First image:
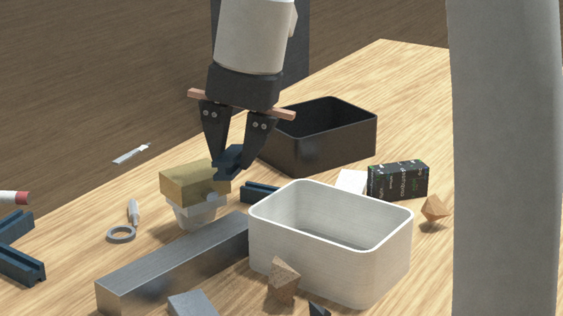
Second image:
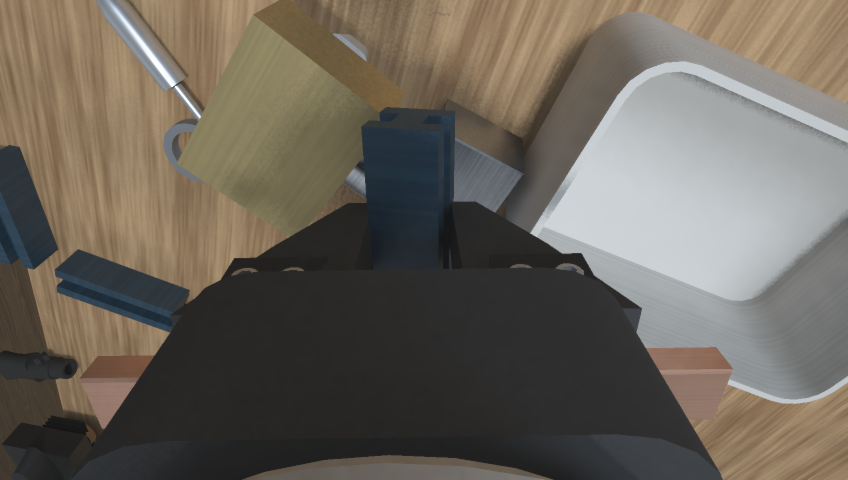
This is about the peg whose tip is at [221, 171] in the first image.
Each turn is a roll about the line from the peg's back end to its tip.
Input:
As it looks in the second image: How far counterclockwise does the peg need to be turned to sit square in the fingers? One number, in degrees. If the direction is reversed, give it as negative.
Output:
+15
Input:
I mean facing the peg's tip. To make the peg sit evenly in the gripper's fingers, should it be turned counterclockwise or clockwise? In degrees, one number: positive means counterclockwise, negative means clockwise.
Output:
-15
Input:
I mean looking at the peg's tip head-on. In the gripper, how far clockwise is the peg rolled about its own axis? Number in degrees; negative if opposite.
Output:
-15
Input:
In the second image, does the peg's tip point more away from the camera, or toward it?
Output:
away
